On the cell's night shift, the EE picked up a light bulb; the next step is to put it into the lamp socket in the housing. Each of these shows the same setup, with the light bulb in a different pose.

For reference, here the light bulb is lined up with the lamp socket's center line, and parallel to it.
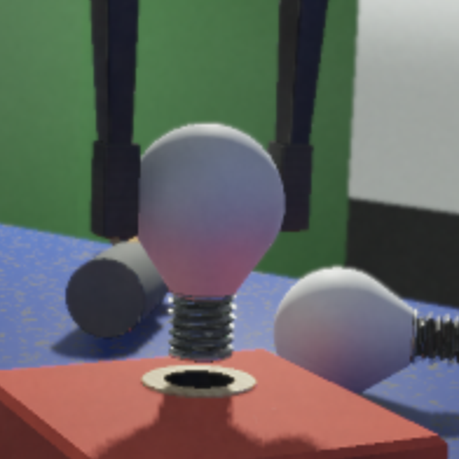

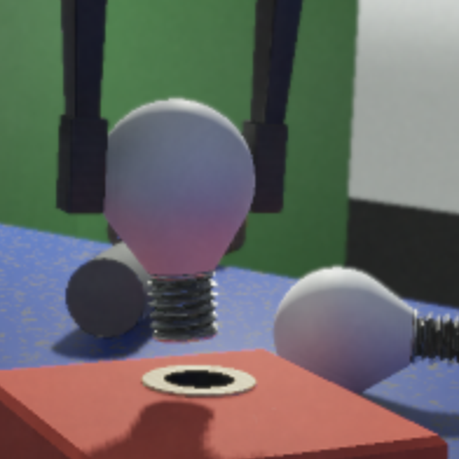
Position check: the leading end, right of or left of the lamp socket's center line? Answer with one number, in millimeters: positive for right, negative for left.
-3.9
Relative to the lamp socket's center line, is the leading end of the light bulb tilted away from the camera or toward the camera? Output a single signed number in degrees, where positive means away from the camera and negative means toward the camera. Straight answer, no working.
-2
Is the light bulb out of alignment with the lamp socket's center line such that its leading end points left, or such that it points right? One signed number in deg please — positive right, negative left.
+6
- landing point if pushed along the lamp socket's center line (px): x=183, y=384

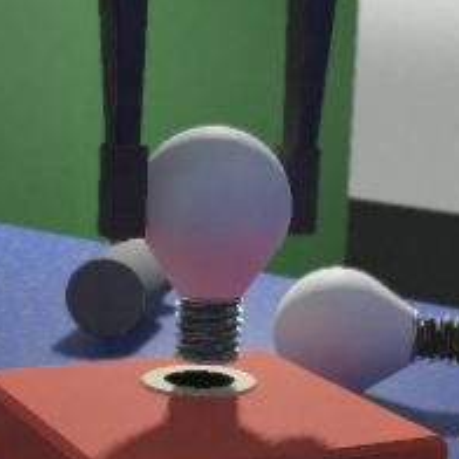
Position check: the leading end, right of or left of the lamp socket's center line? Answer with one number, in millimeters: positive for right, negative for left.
+1.7
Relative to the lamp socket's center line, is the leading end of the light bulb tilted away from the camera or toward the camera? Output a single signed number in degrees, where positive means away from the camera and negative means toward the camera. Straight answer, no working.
-1
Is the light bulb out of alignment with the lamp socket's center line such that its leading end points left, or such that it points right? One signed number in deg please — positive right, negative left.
0
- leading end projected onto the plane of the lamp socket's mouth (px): x=206, y=380

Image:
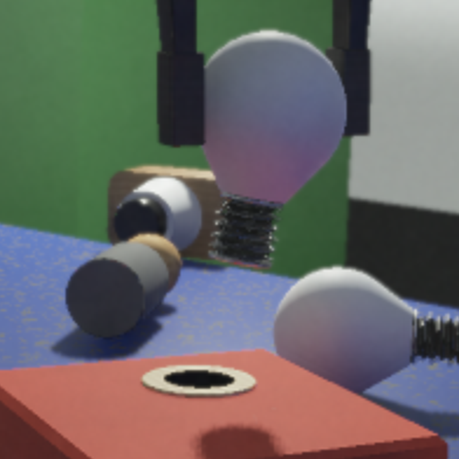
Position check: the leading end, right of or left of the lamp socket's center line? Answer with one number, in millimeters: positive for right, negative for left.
+8.9
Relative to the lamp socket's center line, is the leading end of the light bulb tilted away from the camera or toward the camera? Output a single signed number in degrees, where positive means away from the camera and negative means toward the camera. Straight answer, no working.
-5
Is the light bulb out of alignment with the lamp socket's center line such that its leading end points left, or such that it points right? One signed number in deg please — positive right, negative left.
-9
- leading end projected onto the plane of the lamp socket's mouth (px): x=234, y=377

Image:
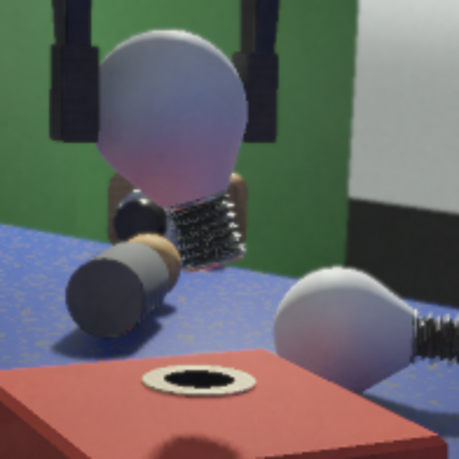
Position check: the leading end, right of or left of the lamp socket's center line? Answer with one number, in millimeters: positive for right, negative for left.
+2.8
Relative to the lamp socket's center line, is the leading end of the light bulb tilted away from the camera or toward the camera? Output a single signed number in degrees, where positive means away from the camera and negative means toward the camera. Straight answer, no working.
-4
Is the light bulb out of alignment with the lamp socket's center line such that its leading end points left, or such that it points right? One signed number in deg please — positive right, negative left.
+19
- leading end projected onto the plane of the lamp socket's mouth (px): x=210, y=384

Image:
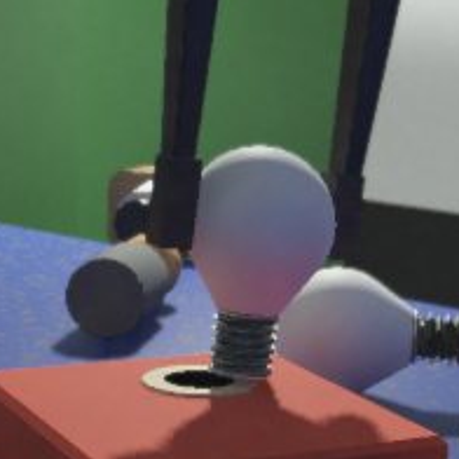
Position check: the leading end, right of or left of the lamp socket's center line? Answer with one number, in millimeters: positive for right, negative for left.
+10.1
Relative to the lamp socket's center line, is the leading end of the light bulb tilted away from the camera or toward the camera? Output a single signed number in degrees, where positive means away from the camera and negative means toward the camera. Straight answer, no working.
-3
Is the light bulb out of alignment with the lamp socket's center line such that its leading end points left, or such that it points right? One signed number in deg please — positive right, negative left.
-5
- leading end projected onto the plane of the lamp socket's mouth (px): x=239, y=376

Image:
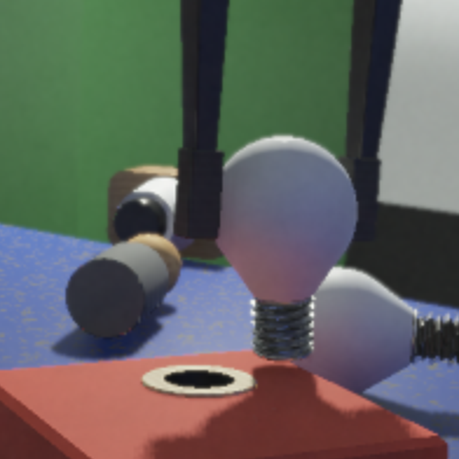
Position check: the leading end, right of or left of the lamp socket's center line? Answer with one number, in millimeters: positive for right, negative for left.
+21.3
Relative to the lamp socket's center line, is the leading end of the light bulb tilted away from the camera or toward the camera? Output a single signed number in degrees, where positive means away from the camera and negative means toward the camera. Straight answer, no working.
+7
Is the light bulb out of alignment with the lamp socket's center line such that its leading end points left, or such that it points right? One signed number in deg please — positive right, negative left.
+3
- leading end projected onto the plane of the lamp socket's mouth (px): x=282, y=361

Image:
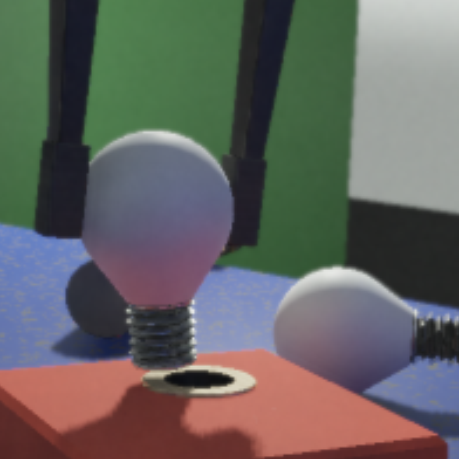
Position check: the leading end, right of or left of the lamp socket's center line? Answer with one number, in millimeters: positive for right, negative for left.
-9.0
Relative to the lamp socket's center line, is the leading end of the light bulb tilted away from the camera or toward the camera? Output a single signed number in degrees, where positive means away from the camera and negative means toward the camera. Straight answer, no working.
+2
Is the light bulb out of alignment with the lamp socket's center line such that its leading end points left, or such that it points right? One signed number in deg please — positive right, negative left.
+5
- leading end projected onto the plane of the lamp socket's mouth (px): x=163, y=378
